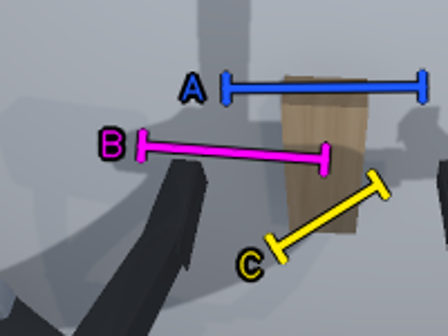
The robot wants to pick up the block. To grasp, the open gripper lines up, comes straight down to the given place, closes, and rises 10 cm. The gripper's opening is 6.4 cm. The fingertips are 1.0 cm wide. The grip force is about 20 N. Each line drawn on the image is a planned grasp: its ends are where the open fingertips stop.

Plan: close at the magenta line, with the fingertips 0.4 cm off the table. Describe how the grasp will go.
A finger hits the block on the way in.
